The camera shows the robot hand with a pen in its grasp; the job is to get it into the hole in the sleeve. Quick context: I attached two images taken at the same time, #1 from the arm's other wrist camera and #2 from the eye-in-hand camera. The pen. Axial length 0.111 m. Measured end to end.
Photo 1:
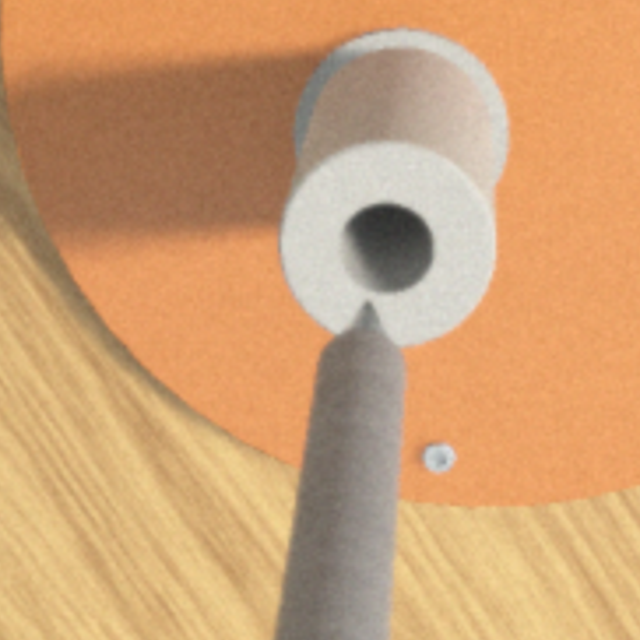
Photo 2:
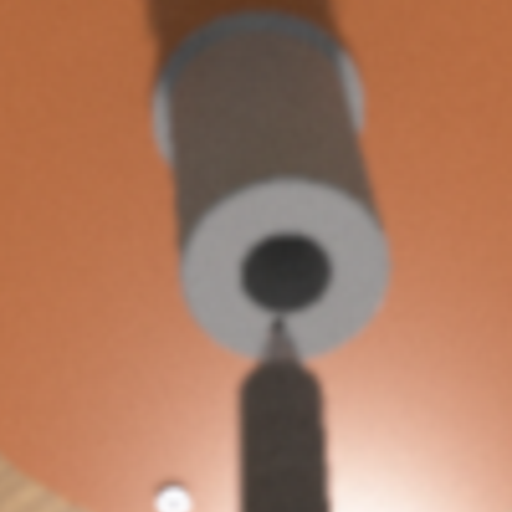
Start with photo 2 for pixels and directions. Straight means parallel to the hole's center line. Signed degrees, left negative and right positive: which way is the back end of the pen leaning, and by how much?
-4°

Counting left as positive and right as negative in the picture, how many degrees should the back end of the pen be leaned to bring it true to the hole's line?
-4°

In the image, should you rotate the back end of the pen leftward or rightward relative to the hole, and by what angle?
Rightward, 4°

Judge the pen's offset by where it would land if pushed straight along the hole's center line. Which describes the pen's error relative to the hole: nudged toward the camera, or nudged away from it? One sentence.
It's nudged toward the camera.

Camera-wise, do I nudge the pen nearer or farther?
farther

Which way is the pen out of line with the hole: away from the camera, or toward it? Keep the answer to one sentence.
It is out of line toward the camera.

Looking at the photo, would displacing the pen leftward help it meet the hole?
No

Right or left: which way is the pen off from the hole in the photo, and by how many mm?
Left, 2 mm

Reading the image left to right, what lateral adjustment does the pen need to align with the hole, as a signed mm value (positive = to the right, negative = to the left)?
+2 mm
